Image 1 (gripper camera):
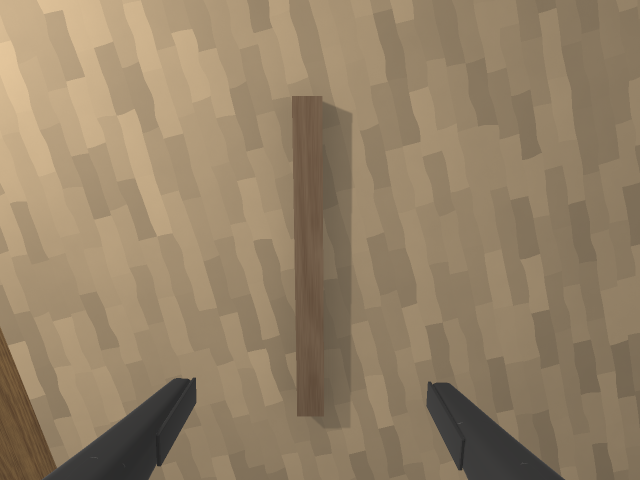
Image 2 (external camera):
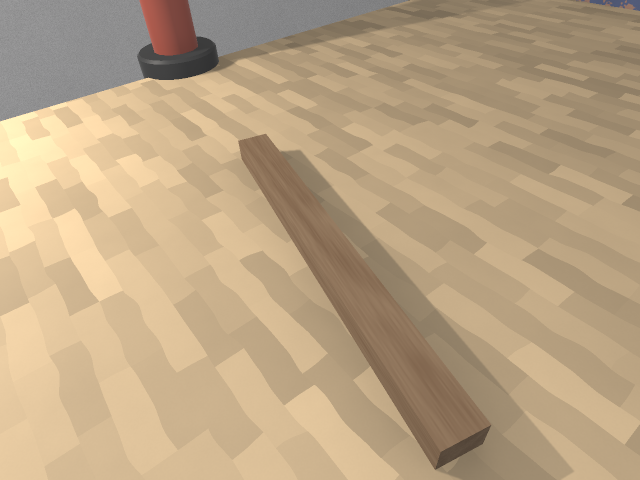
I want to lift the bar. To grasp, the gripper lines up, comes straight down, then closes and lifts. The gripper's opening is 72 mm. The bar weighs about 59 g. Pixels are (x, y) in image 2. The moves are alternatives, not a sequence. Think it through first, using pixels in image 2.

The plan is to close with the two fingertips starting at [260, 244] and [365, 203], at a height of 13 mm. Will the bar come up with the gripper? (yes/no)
Way in: clear.
The fingers overlap it by 4 mm from their tips.
Width at the pads: 22 mm
Once gripped, the pads press on it about 5° from head-on.
Weight: about 59 g
Center of mass: [321, 244], 14 mm horizontally from the middle of where it's gripped
The pads can hold that.
Answer: yes

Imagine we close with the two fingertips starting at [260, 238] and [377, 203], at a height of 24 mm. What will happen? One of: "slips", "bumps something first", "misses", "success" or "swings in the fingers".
Way in: clear.
Between the pads: nothing. They close 8 mm short of it.
Answer: misses

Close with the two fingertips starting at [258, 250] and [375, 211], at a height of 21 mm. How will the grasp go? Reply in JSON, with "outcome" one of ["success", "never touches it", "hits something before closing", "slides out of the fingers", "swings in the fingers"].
Way in: clear.
Between the pads: nothing. They close 5 mm short of it.
Answer: {"outcome": "never touches it"}
